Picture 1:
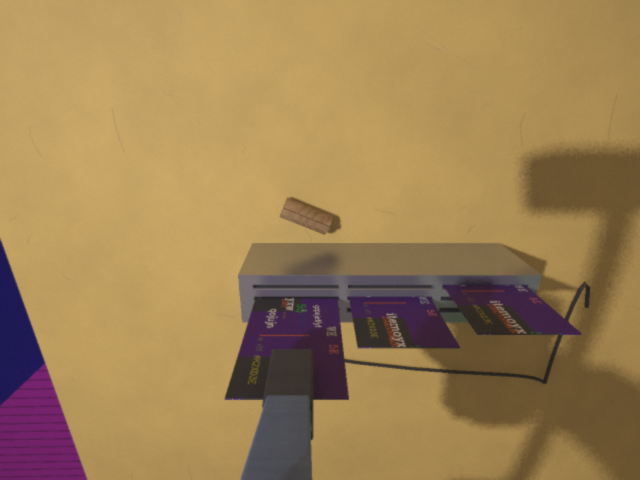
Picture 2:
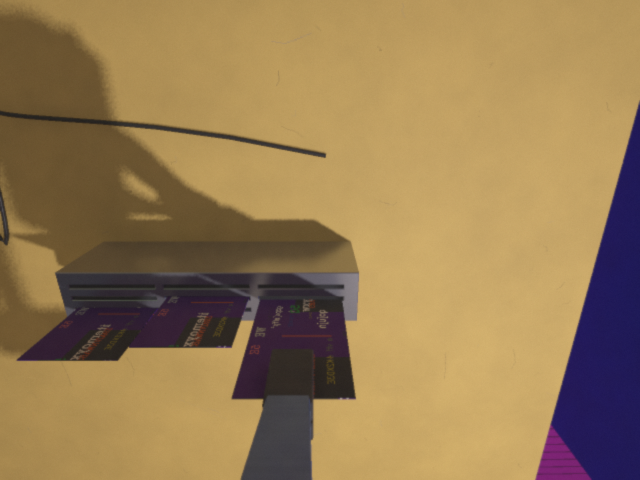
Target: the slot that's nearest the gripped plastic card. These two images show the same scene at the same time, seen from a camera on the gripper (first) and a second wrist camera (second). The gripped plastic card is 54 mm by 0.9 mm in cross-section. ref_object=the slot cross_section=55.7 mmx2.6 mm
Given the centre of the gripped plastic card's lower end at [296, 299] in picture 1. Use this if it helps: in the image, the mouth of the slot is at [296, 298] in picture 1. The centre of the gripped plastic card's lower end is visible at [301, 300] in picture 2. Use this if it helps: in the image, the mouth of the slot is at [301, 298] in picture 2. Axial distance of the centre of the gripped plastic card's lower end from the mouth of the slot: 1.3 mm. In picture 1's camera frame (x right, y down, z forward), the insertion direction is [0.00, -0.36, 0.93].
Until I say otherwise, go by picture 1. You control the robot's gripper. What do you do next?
It's lined up and straight, so push it straight in.
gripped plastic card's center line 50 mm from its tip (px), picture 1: [291, 347]
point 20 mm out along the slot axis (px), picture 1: [294, 315]
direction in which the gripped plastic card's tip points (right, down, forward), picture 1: [0.00, -0.36, 0.93]
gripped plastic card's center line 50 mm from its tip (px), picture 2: [297, 347]
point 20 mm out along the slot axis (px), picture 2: [300, 314]
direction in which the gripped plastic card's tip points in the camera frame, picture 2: [0.00, -0.35, 0.94]
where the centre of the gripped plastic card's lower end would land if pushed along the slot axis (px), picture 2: [301, 299]
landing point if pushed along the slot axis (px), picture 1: [296, 298]
